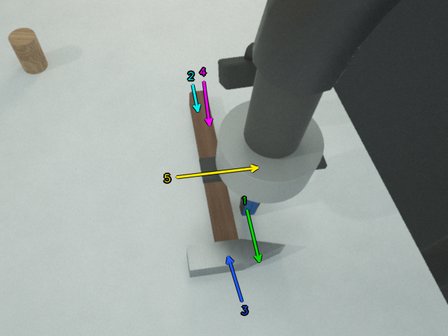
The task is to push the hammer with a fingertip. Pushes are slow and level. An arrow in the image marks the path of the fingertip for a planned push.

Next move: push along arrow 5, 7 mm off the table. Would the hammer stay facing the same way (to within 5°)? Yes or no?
No
